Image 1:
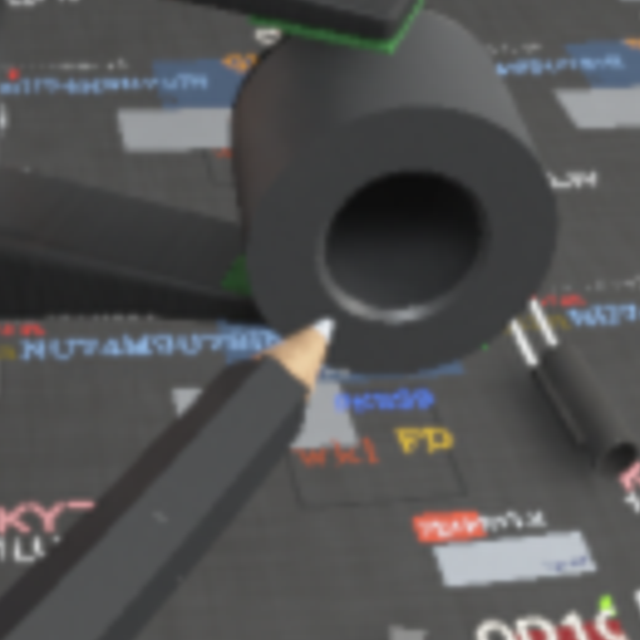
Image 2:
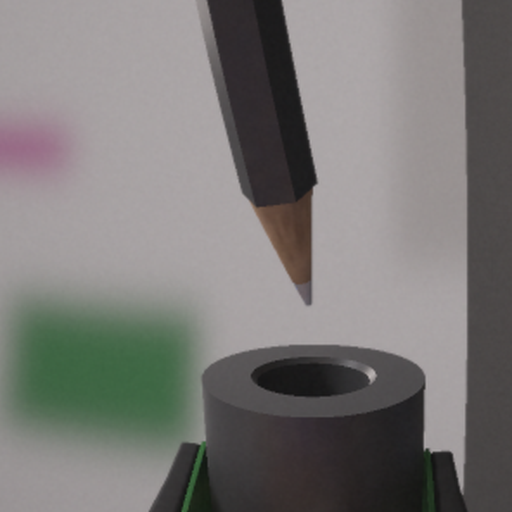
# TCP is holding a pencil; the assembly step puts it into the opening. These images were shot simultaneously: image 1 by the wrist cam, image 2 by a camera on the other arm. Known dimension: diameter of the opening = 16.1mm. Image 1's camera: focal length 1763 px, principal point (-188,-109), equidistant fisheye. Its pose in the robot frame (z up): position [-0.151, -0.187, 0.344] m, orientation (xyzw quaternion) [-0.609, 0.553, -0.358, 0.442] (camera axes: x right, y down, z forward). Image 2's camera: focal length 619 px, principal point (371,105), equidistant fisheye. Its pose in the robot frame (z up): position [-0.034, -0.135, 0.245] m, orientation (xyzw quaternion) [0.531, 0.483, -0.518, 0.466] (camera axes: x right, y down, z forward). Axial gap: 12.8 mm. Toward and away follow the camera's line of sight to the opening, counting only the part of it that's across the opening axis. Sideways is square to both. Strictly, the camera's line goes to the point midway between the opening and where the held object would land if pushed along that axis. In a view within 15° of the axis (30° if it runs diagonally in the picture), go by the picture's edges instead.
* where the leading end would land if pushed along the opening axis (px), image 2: (310,398)
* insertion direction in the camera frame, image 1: [0.13, -0.35, 0.93]
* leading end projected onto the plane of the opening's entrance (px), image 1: (311,250)
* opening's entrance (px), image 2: (313,375)
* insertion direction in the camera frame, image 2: [0.00, 1.00, -0.10]
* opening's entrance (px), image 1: (404,247)
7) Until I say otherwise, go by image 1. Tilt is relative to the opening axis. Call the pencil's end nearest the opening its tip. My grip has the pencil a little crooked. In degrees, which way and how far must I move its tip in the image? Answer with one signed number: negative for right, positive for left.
22°
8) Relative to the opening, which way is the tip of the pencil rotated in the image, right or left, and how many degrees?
Right, 22 degrees
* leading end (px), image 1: (327,324)
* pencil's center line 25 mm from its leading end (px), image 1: (228,440)
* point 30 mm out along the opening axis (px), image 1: (457,434)
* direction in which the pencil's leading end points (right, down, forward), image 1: [0.56, -0.17, 0.81]
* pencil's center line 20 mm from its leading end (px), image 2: (273,162)
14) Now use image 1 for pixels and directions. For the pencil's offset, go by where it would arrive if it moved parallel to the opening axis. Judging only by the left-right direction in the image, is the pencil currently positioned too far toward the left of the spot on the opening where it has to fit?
Yes
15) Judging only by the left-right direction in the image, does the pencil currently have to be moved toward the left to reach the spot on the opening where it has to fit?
No
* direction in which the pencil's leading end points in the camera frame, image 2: [0.14, 0.92, 0.35]
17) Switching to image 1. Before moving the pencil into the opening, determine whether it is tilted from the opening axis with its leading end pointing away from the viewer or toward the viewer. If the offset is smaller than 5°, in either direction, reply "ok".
away
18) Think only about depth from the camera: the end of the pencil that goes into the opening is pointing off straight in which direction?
Away from the camera
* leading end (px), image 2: (308,304)
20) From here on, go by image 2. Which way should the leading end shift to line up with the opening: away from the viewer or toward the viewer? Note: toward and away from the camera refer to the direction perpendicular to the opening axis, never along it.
away
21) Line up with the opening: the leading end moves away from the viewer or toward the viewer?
away
